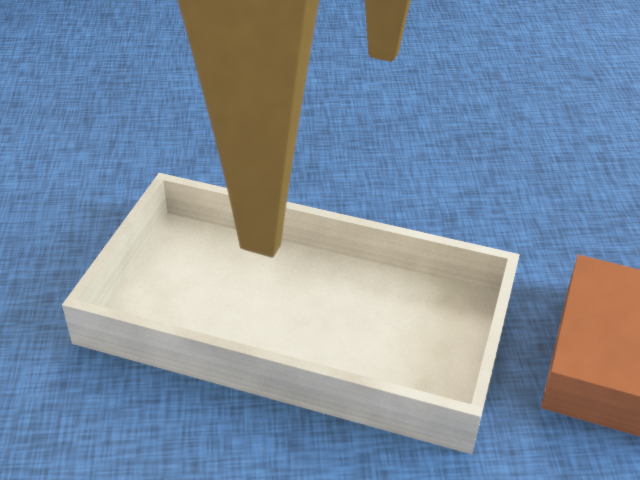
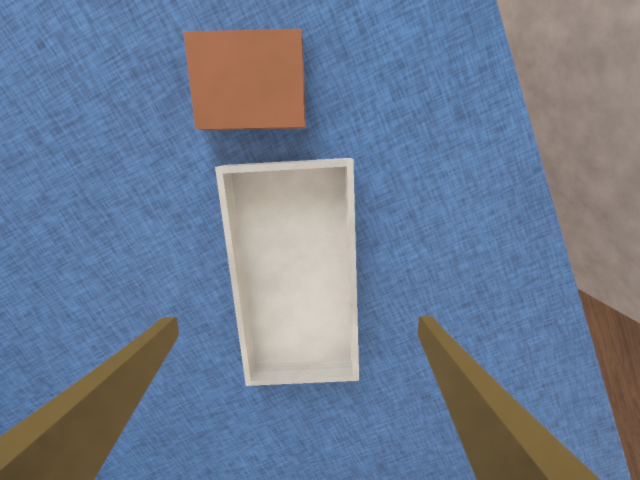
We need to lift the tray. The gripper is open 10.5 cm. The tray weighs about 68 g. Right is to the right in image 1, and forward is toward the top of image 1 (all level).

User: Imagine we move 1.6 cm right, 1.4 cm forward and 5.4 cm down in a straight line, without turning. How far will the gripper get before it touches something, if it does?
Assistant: All the way
